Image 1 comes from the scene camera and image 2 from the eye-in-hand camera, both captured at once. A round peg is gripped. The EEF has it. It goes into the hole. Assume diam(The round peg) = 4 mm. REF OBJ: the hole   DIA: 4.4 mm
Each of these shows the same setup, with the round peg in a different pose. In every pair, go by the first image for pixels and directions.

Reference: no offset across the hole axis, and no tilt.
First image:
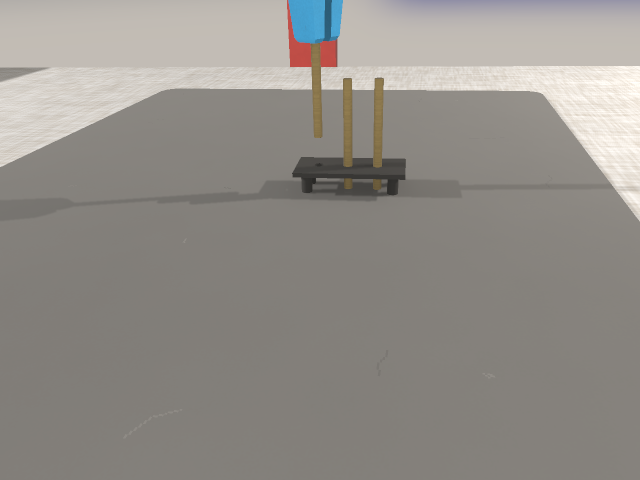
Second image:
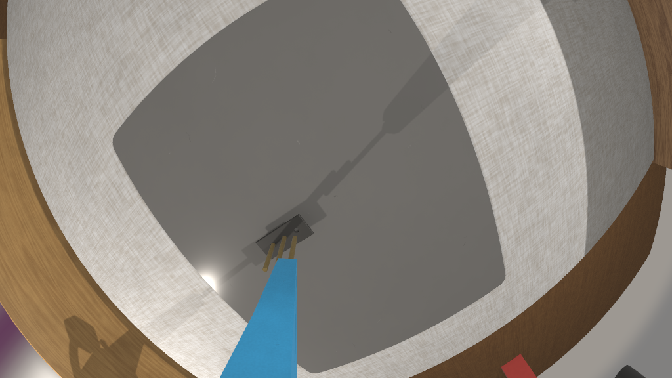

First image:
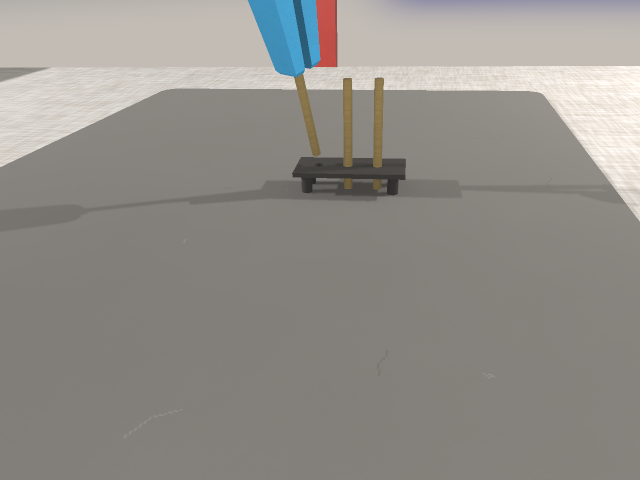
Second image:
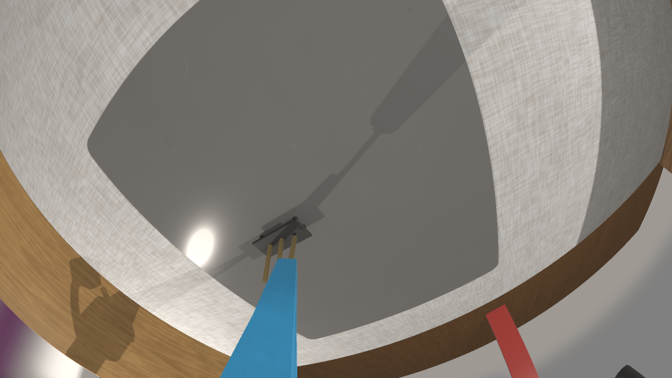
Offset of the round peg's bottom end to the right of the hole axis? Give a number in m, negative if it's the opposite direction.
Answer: -0.0010
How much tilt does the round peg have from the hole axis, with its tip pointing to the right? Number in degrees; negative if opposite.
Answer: 10
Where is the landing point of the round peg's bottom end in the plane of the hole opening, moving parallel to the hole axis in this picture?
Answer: [316, 164]

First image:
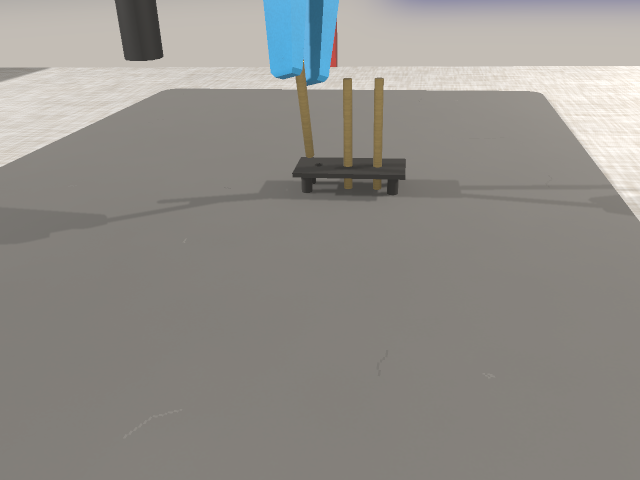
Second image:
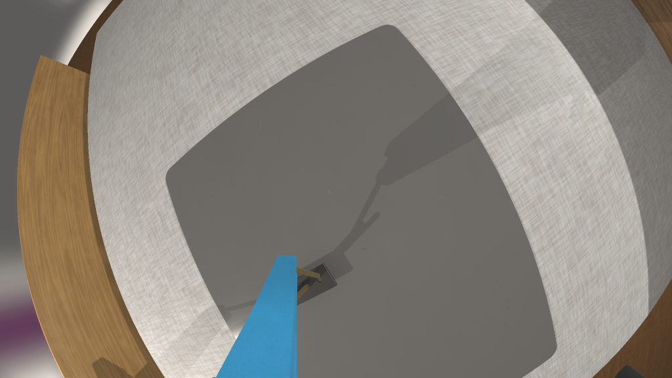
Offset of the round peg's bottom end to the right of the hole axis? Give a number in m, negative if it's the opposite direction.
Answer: -0.0040
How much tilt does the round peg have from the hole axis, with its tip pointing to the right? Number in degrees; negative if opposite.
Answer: 3
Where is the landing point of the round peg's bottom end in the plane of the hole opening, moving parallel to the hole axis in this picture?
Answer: [310, 167]

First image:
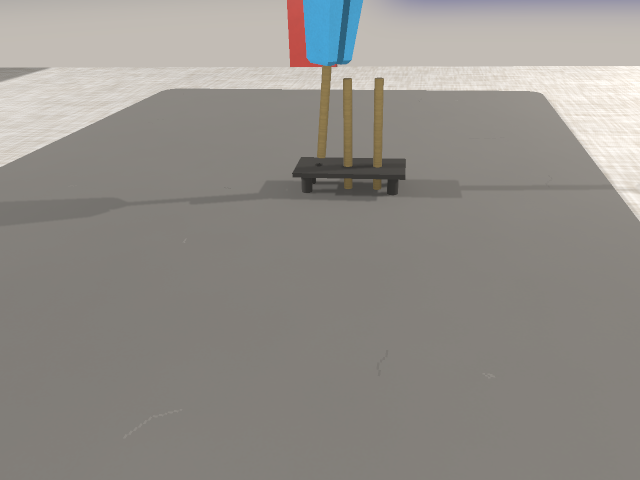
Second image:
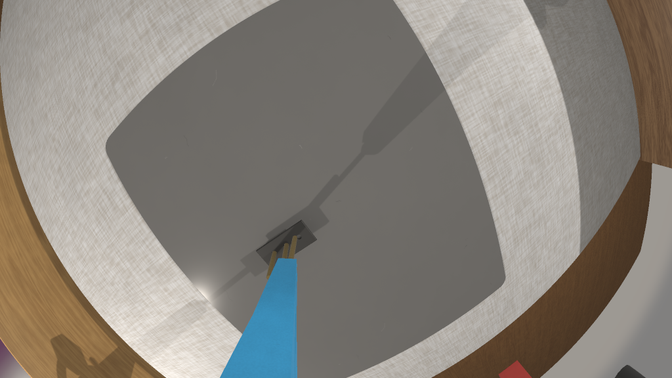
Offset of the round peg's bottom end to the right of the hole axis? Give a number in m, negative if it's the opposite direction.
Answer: 0.0011
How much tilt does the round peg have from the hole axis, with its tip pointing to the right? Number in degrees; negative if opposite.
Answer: -5
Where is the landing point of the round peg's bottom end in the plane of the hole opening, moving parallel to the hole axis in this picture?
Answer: [321, 167]

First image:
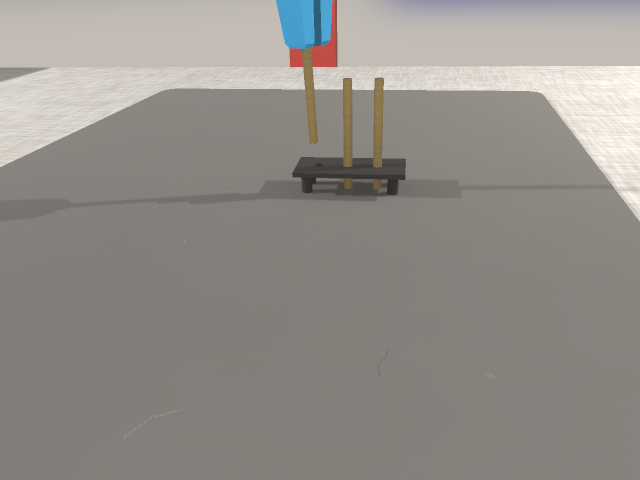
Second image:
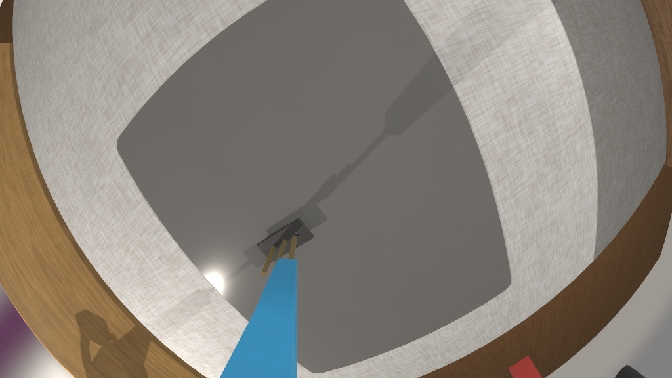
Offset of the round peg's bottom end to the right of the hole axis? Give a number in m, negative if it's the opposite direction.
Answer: -0.0021
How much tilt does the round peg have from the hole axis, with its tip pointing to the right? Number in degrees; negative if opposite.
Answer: 2
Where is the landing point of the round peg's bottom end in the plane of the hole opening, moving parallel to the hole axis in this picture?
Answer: [314, 166]
